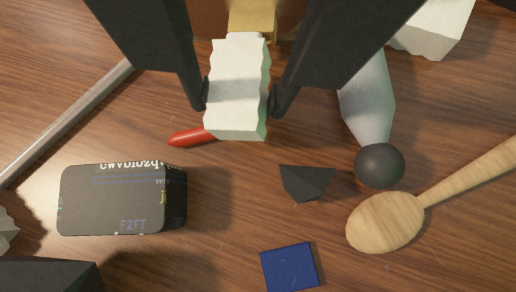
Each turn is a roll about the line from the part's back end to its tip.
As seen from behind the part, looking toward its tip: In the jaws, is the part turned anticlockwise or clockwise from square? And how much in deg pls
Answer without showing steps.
Anticlockwise, 15°
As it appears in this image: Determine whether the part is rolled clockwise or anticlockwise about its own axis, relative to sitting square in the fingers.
Anticlockwise
